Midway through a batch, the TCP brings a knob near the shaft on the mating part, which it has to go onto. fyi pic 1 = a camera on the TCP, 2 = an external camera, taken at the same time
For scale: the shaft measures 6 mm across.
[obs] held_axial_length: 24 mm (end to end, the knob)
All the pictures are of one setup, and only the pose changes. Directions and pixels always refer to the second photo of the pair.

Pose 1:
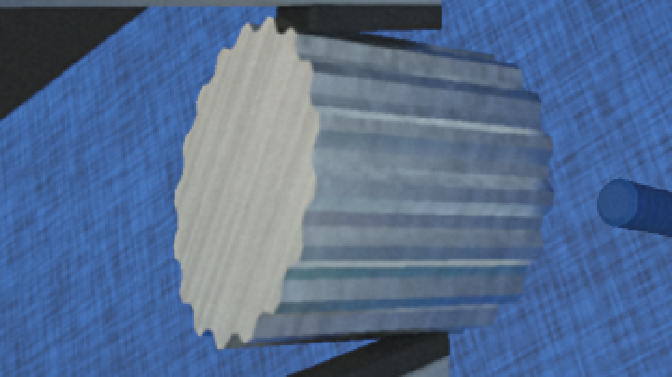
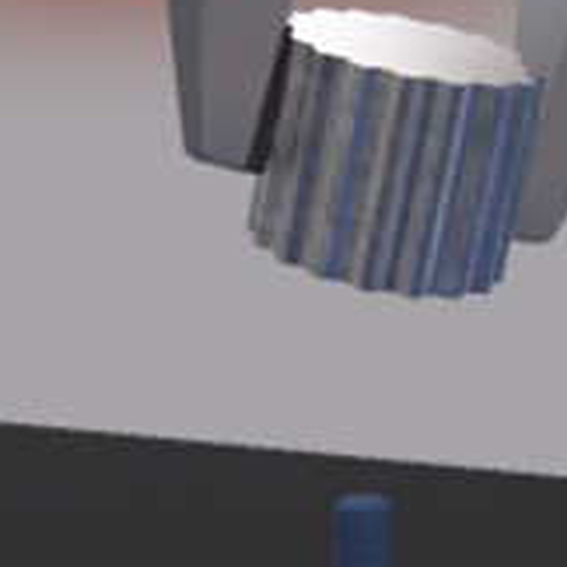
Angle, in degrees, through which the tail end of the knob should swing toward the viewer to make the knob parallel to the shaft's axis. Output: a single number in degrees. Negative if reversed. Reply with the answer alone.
-11
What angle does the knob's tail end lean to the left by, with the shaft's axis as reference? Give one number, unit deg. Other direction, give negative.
-13
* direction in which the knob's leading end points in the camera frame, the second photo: [-0.16, 0.95, 0.26]

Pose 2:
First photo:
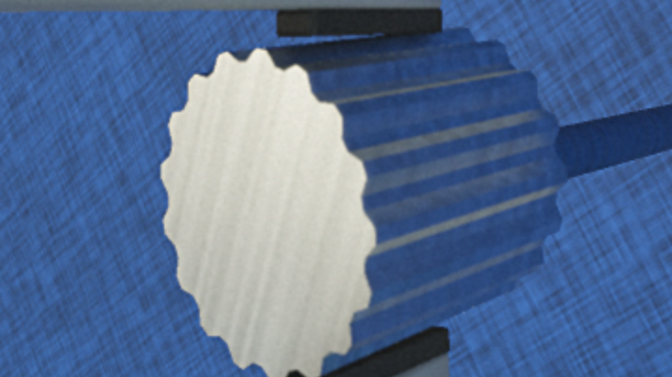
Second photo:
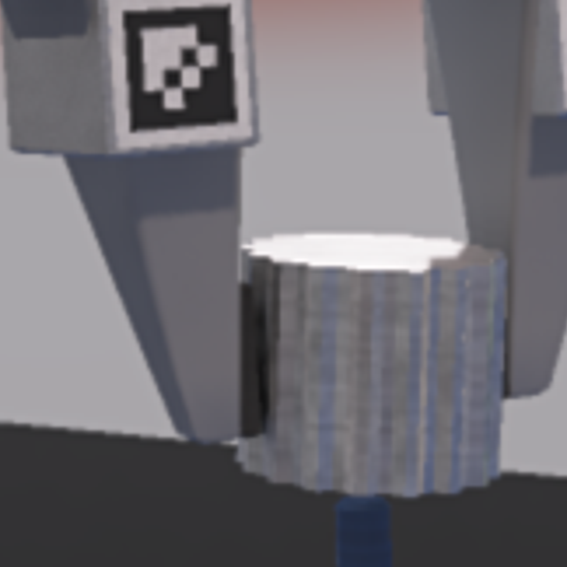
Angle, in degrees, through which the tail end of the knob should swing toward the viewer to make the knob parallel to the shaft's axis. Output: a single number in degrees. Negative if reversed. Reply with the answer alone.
-1
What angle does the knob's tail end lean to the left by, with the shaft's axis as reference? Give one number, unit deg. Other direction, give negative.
-3
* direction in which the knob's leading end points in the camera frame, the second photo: [-0.02, 1.00, 0.07]

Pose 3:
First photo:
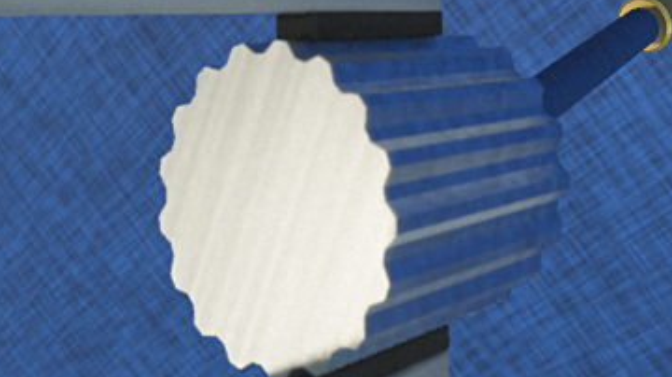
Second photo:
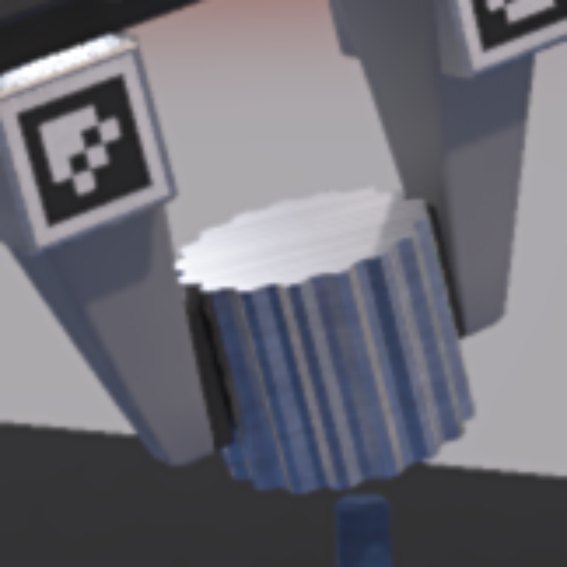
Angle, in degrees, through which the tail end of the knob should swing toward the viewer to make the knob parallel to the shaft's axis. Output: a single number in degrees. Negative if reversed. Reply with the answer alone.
-13
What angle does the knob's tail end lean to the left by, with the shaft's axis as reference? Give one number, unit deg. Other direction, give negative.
11
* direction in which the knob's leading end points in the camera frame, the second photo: [0.26, 0.94, 0.24]

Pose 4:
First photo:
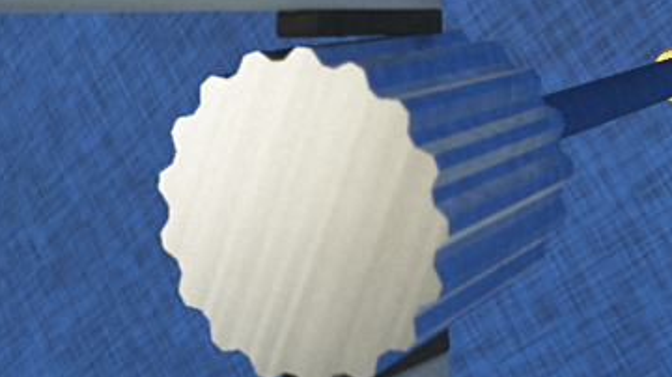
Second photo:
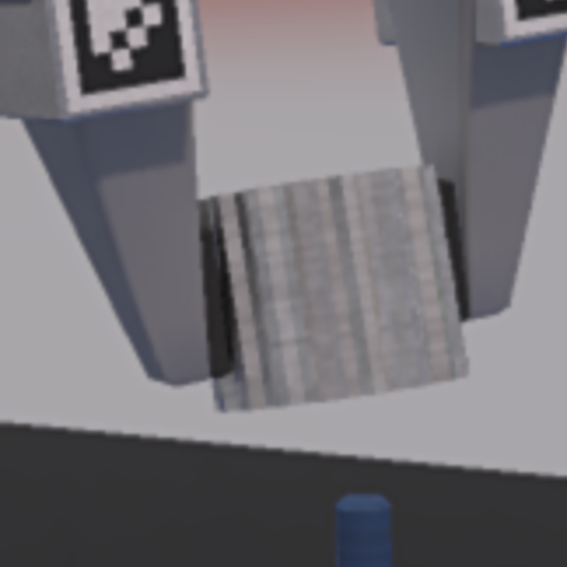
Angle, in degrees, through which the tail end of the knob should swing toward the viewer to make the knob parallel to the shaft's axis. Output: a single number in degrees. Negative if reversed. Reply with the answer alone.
7
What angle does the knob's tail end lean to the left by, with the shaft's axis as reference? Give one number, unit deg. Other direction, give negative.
7
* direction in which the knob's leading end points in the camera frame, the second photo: [0.15, 0.98, -0.09]

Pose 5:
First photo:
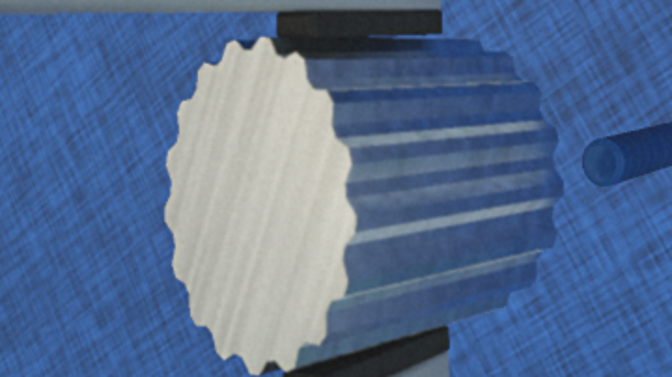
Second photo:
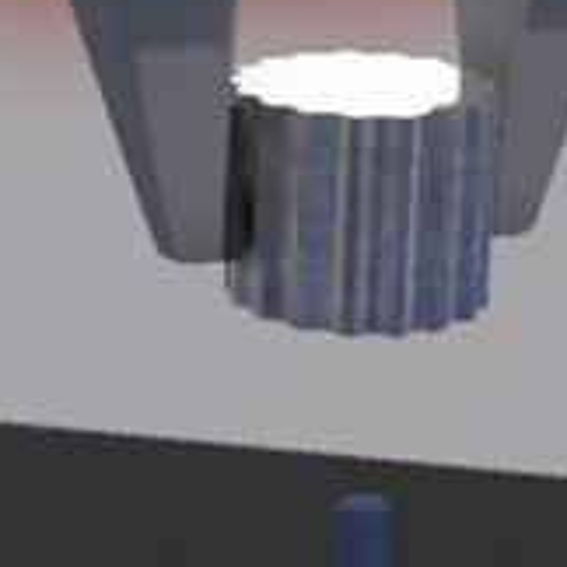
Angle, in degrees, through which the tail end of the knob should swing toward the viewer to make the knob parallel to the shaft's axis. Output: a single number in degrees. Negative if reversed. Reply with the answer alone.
-11
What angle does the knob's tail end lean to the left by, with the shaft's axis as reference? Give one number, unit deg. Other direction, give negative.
-4
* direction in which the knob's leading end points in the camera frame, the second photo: [-0.01, 0.97, 0.23]

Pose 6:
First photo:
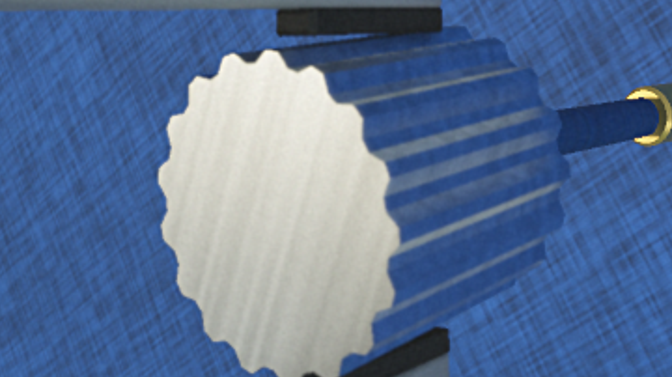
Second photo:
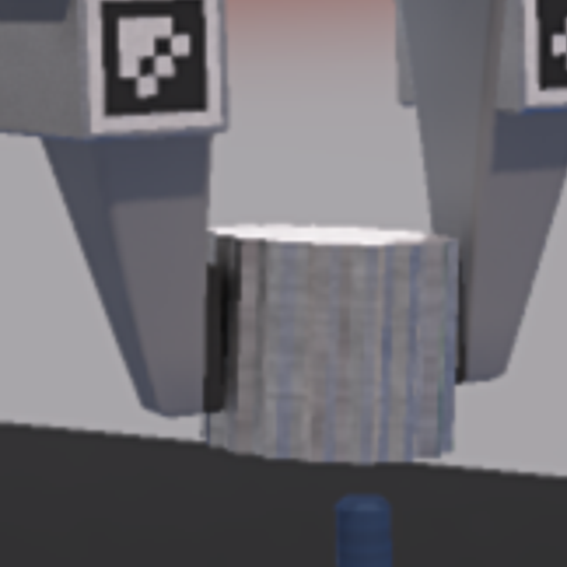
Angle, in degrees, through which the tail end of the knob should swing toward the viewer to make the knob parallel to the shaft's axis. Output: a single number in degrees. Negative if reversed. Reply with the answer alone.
3
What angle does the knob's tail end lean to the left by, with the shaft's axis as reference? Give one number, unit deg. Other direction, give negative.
-4
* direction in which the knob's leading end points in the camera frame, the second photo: [-0.03, 1.00, 0.01]
